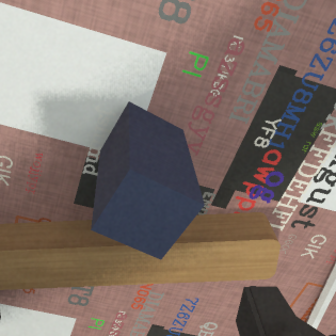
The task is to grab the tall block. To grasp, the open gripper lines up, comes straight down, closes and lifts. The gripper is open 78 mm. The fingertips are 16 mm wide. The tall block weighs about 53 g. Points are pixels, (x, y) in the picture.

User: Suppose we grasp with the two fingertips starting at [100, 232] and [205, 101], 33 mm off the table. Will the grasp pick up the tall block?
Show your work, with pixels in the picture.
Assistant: Way in: clear.
The fingers overlap it by 31 mm from their tips.
Width at the pads: 30 mm
Once gripped, the pads press on it head-on.
Weight: about 53 g
Center of mass: [143, 173], 1 mm horizontally from the middle of where it's gripped
The pads can hold that.
Answer: Yes.
